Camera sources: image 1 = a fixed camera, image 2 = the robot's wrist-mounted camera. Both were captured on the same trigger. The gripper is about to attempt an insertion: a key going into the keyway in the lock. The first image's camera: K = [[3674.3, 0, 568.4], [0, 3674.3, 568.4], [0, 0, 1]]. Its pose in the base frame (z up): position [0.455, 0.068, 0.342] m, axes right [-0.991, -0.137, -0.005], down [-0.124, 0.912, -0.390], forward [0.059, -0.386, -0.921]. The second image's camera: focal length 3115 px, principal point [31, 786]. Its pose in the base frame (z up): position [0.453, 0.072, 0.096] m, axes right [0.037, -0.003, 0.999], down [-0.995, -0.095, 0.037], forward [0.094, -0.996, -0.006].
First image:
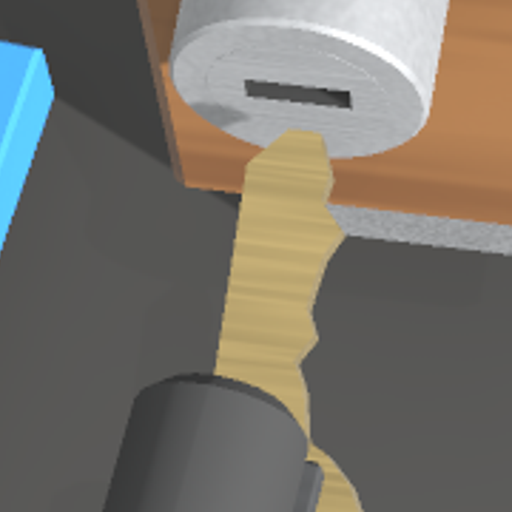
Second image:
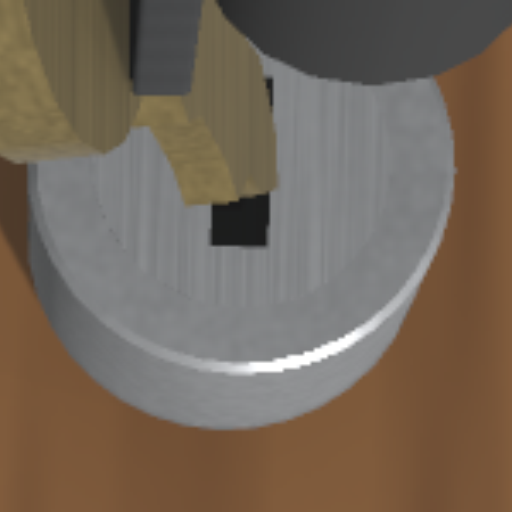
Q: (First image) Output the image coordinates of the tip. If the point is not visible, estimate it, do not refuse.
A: [306, 133]
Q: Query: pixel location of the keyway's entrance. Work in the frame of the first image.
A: [298, 93]
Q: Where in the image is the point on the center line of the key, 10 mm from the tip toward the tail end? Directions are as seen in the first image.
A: [286, 265]
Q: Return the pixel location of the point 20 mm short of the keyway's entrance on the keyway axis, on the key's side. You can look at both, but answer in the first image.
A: [252, 331]
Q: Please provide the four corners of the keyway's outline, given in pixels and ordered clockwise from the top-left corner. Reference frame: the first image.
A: [243, 78], [350, 91], [352, 109], [246, 96]
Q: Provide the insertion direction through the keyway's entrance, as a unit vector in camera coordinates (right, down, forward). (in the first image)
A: [0.14, -0.91, 0.39]
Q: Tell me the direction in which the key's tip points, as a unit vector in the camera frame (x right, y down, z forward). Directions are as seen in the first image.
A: [0.14, -0.99, 0.08]
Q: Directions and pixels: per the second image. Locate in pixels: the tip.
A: [251, 166]
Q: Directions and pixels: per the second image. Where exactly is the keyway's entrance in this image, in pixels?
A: [241, 161]
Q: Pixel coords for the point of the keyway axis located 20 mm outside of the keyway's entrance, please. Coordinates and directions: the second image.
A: [274, 12]
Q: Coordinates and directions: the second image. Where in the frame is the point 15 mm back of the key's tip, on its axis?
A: [160, 52]
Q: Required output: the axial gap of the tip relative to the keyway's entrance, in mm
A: 3.4
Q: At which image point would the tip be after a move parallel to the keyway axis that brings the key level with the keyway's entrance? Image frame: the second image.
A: [246, 188]
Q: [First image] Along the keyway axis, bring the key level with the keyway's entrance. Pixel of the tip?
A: [314, 93]
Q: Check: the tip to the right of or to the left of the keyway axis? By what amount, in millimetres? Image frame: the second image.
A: 0.5 mm right
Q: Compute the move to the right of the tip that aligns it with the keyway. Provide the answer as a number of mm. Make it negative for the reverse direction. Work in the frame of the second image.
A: -0.5
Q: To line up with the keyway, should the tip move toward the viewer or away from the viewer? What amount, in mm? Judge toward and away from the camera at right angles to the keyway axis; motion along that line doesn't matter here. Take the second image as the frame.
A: 1.2 mm away
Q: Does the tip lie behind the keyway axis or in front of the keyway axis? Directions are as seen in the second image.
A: in front
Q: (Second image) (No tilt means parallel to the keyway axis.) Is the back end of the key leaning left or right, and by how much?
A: Left, 18°
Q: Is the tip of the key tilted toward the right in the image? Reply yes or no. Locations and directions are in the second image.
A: yes
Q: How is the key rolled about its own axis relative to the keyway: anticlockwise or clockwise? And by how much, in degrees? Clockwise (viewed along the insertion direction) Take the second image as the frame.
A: 2° anticlockwise
